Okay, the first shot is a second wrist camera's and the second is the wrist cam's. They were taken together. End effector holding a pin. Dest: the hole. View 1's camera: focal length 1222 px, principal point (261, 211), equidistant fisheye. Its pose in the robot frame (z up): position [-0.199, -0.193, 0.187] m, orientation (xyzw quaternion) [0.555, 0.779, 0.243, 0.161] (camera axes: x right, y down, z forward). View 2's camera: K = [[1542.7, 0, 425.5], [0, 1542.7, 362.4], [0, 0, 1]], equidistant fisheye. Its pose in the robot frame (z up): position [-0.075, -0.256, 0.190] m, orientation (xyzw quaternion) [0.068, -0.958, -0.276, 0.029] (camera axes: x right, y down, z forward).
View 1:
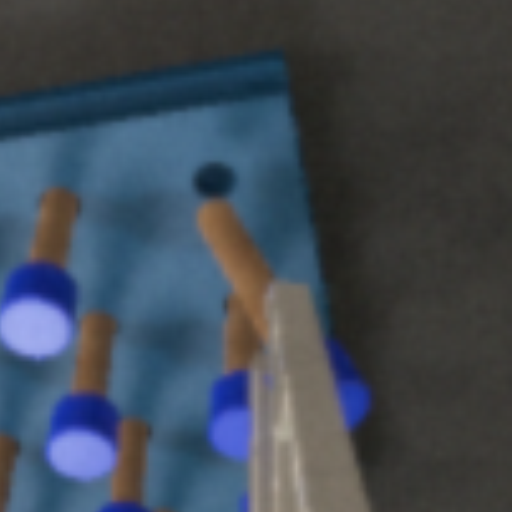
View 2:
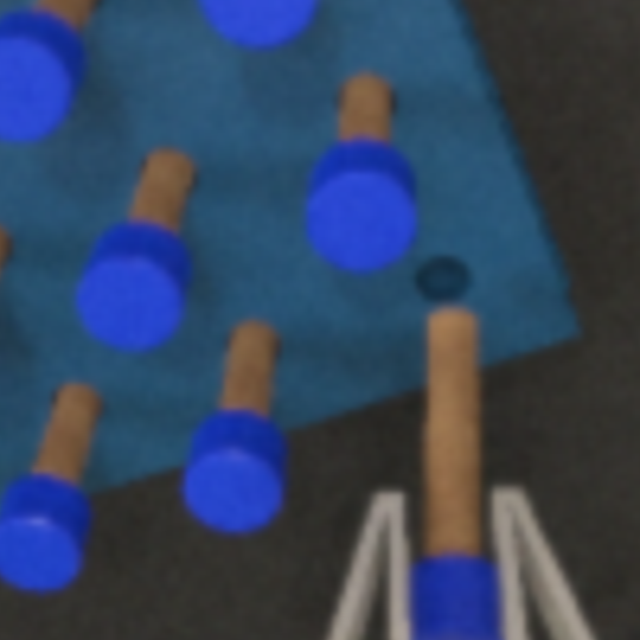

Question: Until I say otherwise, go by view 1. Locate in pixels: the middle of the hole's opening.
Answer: (215, 181)

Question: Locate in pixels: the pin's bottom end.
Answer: (213, 213)

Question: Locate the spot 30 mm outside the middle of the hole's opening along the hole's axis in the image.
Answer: (212, 292)

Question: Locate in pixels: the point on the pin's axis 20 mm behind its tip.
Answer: (261, 294)

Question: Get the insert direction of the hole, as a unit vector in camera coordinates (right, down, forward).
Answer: [-0.02, -0.56, 0.83]

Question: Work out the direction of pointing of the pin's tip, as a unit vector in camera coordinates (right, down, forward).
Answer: [-0.38, -0.59, 0.71]

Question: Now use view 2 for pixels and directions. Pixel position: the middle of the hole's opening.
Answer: (443, 281)

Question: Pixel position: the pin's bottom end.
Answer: (452, 322)

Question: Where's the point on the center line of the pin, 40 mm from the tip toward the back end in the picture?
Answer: (453, 615)

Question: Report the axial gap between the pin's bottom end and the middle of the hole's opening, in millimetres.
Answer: 10.8 mm

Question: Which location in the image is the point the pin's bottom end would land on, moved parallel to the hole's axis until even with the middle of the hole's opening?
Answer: (450, 279)

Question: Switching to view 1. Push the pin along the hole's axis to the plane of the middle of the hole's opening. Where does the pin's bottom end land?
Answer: (214, 177)

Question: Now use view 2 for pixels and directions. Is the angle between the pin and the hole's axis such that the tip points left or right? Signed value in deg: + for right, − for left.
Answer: +2.6

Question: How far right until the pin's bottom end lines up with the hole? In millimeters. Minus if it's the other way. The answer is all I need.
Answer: -0.9

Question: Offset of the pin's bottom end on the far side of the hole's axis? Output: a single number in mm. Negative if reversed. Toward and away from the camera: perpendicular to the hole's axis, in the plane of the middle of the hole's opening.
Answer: -0.2

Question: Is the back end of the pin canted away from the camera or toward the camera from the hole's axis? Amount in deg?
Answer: Away, 21.7 degrees
